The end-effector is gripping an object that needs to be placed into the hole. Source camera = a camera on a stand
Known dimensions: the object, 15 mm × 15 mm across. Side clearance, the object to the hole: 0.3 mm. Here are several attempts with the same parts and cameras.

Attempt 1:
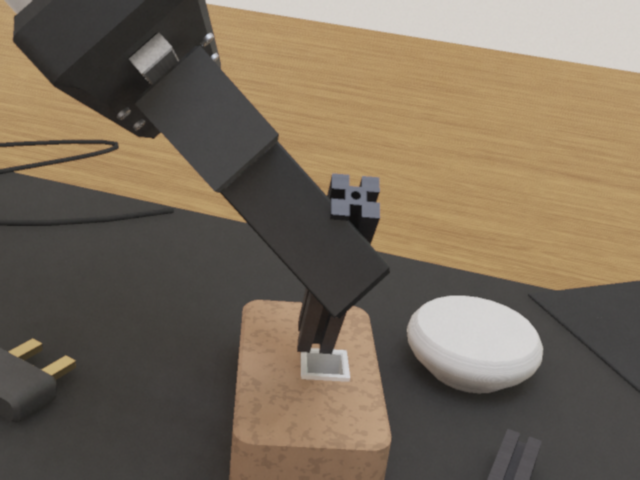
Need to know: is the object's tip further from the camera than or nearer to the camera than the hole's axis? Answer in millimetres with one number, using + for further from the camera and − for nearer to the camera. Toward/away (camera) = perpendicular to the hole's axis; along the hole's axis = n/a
-1
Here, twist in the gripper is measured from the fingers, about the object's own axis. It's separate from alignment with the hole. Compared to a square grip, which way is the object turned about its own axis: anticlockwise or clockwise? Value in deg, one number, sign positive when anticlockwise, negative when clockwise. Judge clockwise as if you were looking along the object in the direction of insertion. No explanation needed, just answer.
+0.8
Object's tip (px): (315, 336)

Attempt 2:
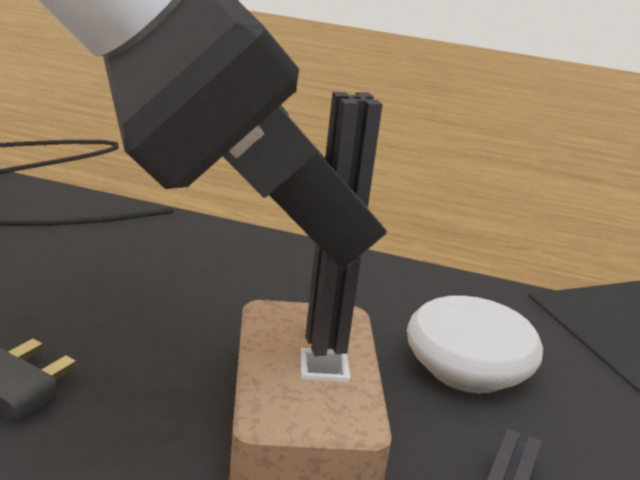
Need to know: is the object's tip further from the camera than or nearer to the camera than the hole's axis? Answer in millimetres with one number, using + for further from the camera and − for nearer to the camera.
+4
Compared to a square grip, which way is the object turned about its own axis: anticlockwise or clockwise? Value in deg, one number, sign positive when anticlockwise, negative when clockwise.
0.0
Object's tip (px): (325, 345)

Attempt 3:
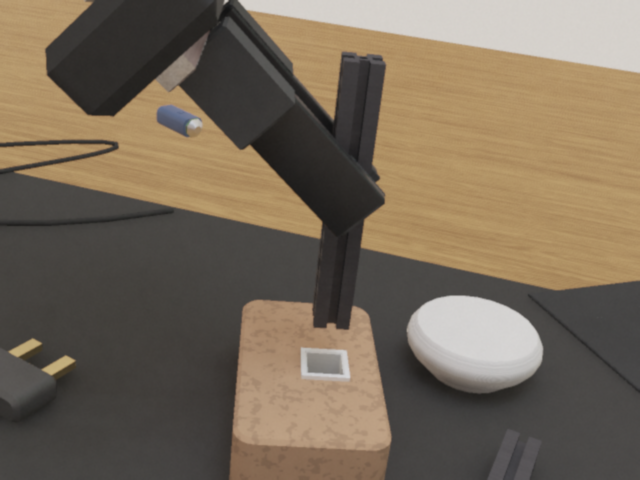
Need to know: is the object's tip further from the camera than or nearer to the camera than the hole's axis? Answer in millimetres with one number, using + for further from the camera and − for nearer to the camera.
0
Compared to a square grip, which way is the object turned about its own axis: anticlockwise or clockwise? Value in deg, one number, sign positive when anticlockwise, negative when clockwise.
0.0
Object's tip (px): (330, 319)

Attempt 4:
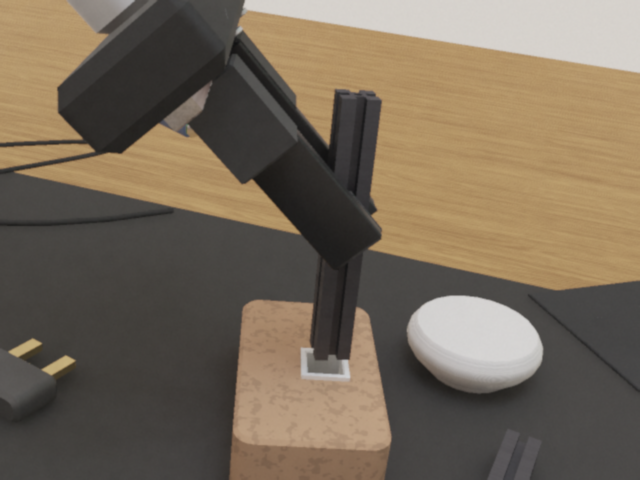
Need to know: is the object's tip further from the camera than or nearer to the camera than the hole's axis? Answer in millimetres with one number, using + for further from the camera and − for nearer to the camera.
-2
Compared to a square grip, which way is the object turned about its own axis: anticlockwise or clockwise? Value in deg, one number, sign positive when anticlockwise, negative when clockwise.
+7.4
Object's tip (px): (329, 350)

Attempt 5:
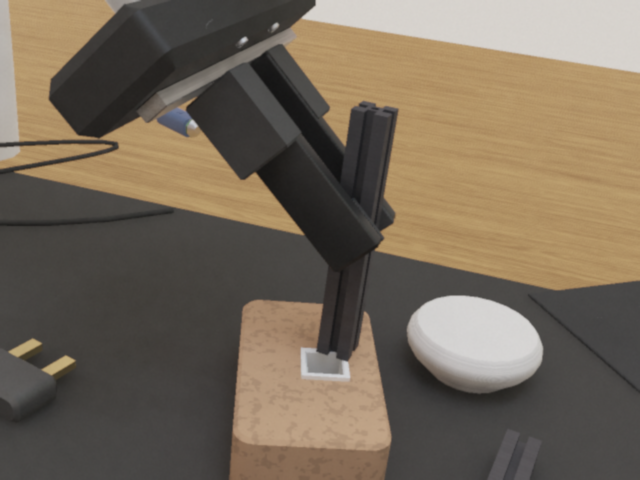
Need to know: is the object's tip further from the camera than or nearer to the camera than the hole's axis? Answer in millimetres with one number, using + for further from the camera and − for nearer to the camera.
+11
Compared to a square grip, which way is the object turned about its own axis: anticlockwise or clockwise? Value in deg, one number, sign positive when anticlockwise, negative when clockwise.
-4.0
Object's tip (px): (337, 348)

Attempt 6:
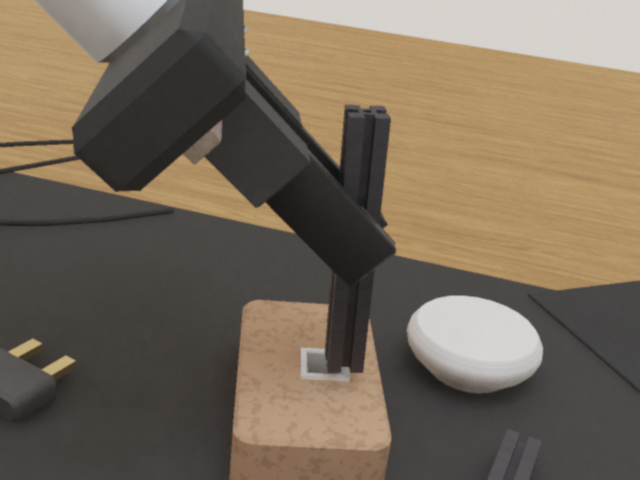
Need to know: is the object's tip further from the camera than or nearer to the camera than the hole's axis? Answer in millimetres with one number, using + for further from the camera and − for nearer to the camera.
-5
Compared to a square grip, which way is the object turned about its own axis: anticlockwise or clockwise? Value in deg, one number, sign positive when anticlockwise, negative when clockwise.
0.0
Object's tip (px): (343, 362)
